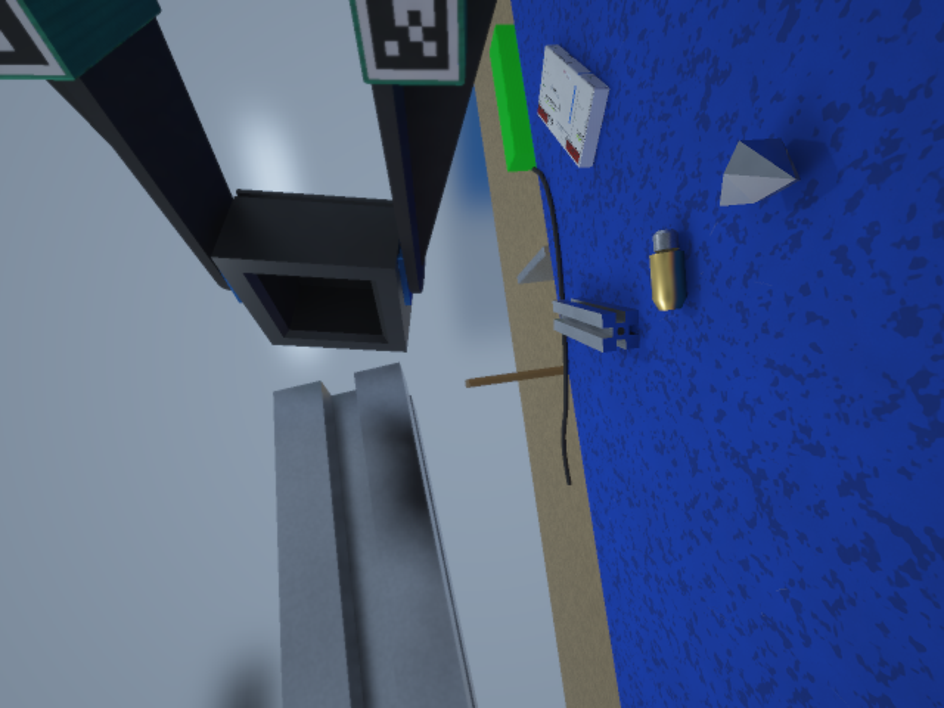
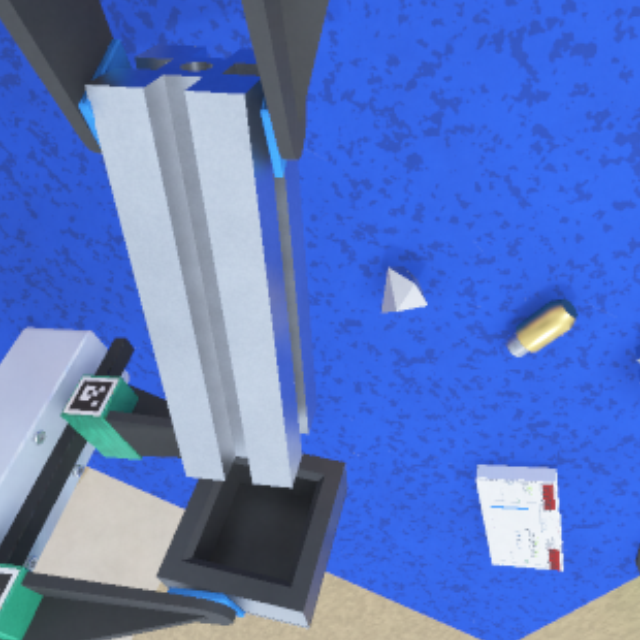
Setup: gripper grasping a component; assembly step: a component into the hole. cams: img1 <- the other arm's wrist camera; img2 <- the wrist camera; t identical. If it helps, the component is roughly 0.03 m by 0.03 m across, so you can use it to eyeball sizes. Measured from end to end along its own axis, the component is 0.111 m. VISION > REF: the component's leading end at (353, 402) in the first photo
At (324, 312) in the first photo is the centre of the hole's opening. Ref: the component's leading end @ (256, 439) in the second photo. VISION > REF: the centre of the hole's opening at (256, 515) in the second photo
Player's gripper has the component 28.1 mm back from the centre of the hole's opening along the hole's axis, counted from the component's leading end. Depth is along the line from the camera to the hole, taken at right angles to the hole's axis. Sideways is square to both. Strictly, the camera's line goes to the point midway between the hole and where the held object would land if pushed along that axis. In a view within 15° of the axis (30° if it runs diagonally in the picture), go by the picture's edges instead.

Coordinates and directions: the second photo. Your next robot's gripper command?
Tilt the component's rear end 7° to the left and 15° nearer to the camera, pivoting on its tip. Turn it 5° clockwise, as seen from its rear end. Move the component 7.6 mm to the left and 10.4 mm nearer to the camera. Then push it straight in.
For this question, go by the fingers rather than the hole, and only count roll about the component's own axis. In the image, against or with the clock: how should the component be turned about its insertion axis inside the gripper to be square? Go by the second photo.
against the clock
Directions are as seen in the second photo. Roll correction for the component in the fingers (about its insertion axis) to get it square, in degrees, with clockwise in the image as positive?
-5°
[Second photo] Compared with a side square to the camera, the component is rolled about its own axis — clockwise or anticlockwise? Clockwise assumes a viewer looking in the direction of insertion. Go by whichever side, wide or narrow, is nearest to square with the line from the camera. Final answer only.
Clockwise
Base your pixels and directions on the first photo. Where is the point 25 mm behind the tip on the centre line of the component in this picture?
(365, 495)
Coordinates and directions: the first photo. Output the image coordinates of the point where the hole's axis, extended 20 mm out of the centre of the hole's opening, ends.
(311, 373)
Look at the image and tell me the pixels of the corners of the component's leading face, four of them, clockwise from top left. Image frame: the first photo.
(273, 391), (399, 362), (416, 410), (315, 435)
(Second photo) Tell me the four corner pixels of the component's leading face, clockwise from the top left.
(225, 397), (317, 406), (291, 487), (186, 476)
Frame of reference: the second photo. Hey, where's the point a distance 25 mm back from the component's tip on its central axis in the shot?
(246, 377)
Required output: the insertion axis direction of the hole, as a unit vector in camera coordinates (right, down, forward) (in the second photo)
[-0.04, 0.66, 0.75]
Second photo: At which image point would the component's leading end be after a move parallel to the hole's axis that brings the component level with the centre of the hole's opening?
(268, 475)
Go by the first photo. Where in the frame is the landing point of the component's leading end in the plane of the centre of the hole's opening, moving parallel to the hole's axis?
(368, 313)
